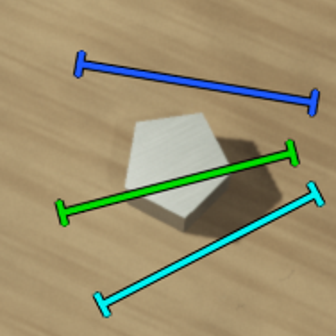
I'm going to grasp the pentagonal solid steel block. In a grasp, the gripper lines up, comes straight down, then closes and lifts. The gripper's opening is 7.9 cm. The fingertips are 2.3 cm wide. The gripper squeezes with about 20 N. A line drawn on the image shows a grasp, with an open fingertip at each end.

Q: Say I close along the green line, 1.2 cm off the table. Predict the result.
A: It's held firmly, and lifts cleanly.
